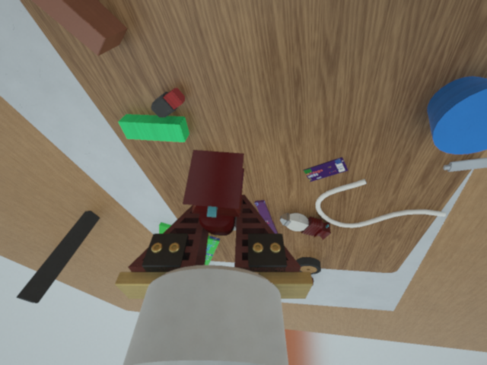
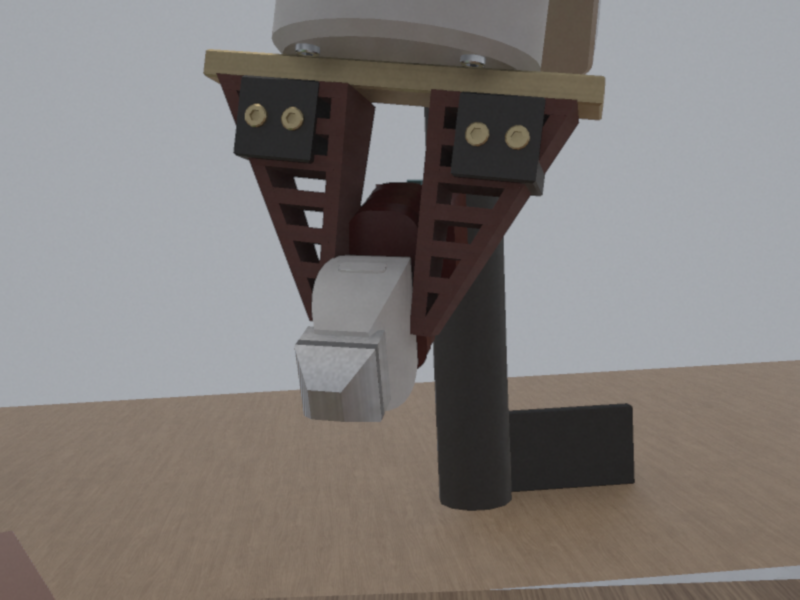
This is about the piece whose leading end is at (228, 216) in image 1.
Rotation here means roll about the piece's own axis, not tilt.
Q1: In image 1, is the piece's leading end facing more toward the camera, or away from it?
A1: away

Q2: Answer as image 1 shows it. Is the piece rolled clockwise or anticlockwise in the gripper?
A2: clockwise

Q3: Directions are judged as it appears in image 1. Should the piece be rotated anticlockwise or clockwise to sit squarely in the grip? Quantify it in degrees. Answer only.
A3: 4.8° anticlockwise
